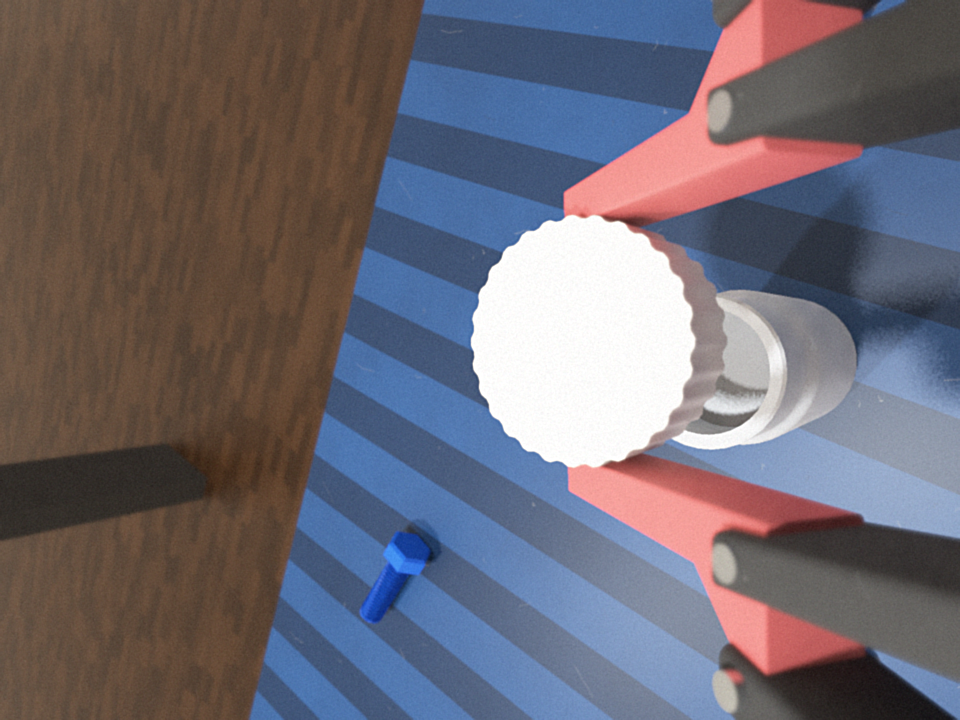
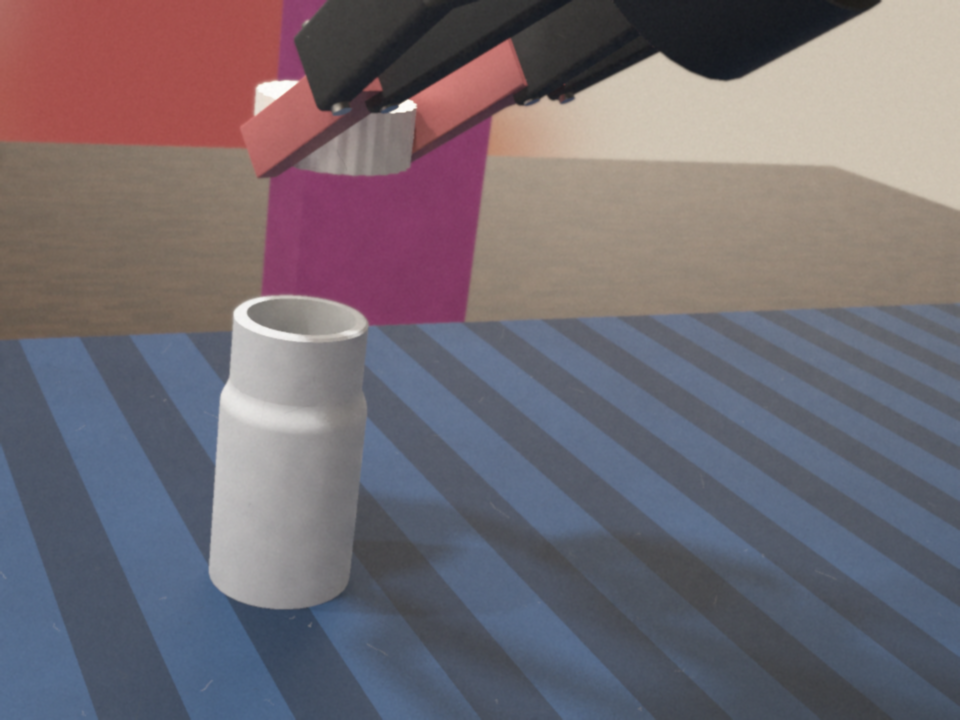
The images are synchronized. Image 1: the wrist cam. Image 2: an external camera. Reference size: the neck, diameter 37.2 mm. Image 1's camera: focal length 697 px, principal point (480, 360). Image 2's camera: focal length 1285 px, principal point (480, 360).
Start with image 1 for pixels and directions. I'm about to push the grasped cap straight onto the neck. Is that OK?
Not yet. Shift the grasped cap 7.8 mm down in the image and 1.5 mm towards the camera. Then guide it straight on.
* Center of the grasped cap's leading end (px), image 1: (613, 341)
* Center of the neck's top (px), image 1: (703, 371)
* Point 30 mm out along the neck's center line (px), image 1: (653, 377)
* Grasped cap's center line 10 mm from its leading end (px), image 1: (588, 341)
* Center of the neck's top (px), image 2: (302, 316)
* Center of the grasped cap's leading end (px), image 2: (331, 156)
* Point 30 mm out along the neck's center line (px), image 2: (311, 211)
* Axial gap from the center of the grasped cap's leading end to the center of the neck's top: 44.1 mm
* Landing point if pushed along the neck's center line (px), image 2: (317, 310)
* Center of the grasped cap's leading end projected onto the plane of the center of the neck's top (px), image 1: (694, 339)
